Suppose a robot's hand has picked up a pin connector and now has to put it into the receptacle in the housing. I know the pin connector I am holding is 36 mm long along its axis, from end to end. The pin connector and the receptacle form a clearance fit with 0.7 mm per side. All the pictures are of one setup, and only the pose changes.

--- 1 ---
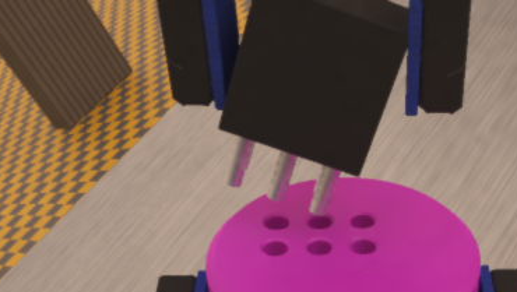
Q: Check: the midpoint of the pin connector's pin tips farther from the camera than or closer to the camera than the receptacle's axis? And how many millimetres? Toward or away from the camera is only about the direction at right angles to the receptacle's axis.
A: farther, 5 mm
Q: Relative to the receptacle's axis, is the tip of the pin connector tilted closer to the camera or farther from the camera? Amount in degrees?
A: closer, 6 degrees
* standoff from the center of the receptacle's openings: 7 mm

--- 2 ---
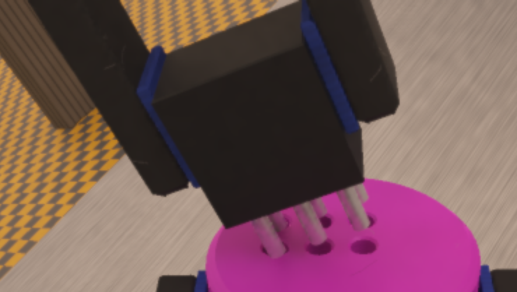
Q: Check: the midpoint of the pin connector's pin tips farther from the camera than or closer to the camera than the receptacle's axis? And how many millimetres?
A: closer, 3 mm
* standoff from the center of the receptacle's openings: 4 mm

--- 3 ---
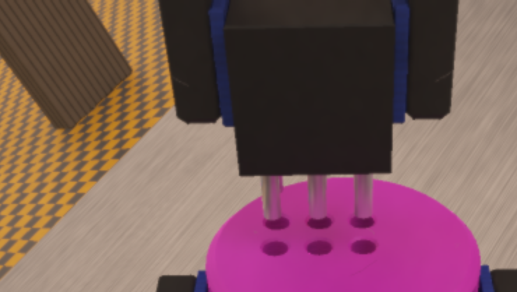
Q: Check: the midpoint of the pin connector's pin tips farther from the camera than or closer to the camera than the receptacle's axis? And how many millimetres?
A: 0 mm
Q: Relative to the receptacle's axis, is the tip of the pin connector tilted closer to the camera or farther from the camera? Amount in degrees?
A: 0 degrees
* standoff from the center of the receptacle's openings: 7 mm

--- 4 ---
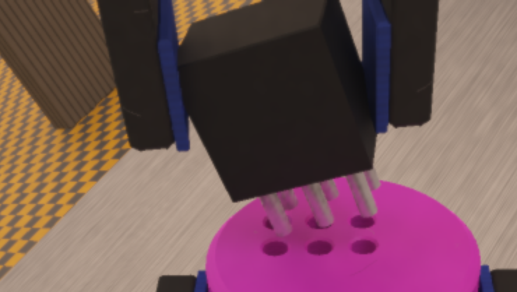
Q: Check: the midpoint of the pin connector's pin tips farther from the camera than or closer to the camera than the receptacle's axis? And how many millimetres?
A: 0 mm
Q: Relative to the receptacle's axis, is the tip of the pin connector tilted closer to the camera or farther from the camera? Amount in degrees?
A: closer, 1 degree
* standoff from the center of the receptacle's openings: 6 mm

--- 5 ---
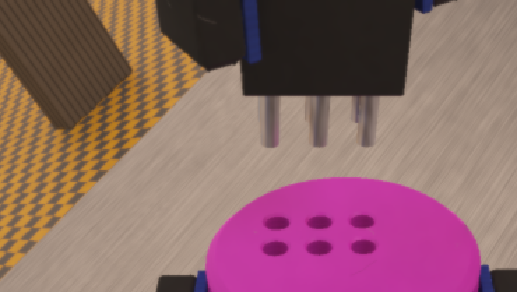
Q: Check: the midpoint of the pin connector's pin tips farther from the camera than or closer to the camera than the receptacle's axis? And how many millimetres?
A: 0 mm
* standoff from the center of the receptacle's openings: 21 mm

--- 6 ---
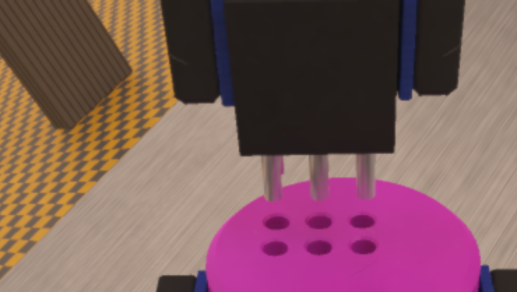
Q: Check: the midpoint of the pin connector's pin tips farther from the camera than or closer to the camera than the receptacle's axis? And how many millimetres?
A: 0 mm
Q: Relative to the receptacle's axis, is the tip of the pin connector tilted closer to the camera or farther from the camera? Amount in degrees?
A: 0 degrees
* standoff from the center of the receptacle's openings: 11 mm
